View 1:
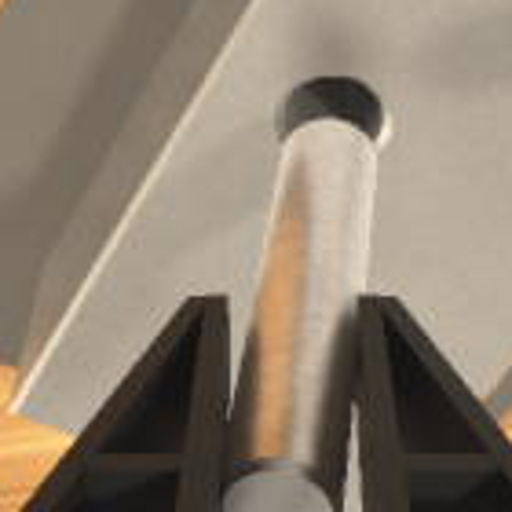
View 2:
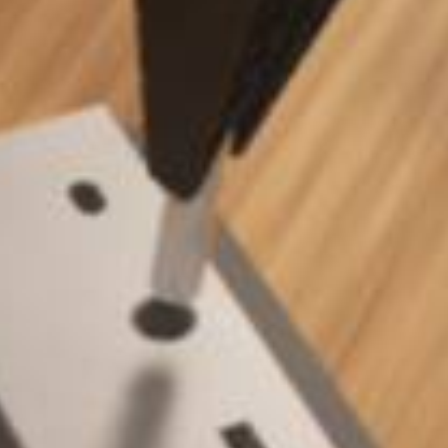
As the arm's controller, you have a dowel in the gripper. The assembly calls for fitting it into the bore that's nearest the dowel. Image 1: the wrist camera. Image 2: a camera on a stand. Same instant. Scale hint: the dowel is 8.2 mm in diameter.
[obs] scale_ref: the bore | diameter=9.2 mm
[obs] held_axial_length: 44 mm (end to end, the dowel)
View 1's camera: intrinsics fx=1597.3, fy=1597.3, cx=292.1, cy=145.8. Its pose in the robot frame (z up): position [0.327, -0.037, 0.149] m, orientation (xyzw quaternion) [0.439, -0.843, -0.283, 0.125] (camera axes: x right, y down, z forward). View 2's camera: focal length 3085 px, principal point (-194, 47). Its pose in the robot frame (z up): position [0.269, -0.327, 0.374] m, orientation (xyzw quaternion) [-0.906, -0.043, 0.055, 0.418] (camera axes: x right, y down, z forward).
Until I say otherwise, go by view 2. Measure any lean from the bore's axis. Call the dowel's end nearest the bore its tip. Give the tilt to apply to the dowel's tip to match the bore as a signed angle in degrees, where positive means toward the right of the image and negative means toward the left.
+7°

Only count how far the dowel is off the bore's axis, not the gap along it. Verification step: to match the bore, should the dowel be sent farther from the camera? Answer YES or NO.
YES
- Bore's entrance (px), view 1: (333, 122)
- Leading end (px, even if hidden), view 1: (329, 157)
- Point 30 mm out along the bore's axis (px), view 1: (326, 350)
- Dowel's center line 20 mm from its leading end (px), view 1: (310, 290)
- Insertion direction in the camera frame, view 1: [0.04, -0.59, 0.81]
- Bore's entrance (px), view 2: (164, 318)
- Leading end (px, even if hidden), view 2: (174, 287)
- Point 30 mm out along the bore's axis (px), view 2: (166, 175)
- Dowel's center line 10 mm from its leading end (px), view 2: (183, 241)
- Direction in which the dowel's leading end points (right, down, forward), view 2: [-0.05, 0.74, 0.67]
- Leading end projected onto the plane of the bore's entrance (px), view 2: (174, 322)
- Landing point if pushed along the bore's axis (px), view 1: (331, 106)
